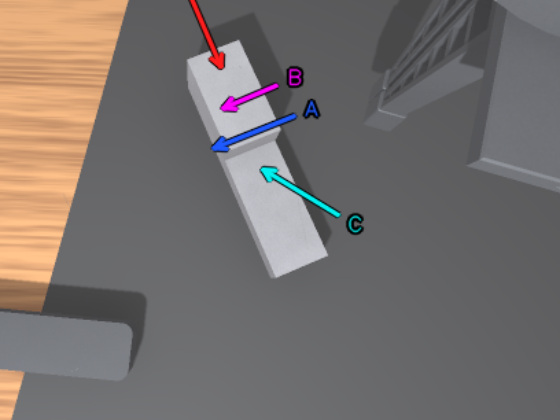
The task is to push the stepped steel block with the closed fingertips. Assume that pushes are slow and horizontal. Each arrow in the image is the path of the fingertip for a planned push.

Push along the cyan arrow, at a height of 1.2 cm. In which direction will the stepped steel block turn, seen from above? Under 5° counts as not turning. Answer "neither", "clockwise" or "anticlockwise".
clockwise
